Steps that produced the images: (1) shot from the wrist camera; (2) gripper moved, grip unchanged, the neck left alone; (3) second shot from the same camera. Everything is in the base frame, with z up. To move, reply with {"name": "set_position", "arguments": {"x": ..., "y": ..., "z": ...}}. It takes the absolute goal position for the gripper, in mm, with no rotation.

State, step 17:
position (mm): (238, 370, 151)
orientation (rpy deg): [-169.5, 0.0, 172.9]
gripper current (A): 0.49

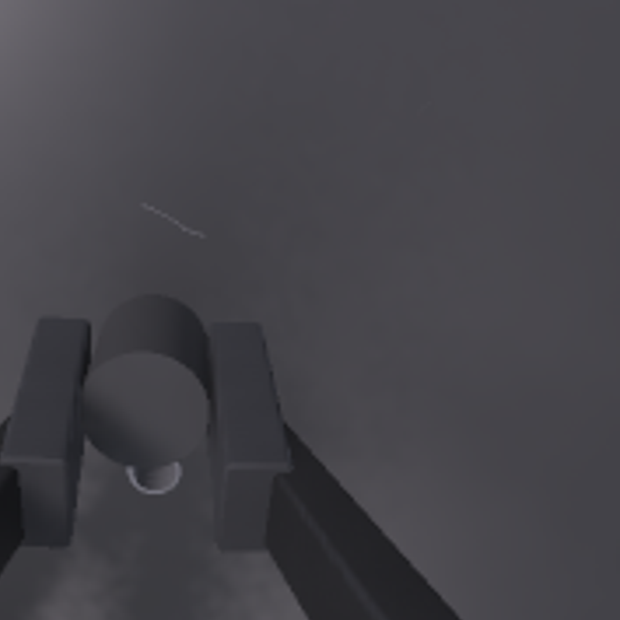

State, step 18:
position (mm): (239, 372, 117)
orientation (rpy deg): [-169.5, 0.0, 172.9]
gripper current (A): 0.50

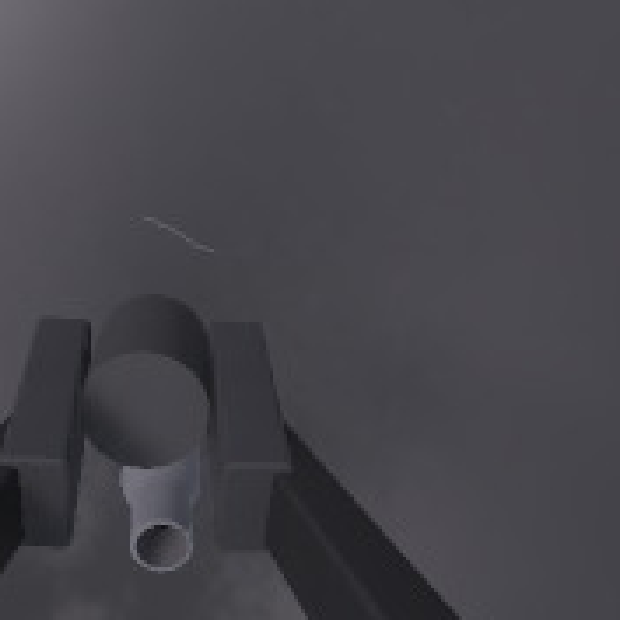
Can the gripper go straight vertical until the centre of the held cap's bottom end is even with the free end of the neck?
{"name": "set_position", "arguments": {"x": 239, "y": 372, "z": 115}}
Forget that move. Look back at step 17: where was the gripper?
(238, 370, 151)
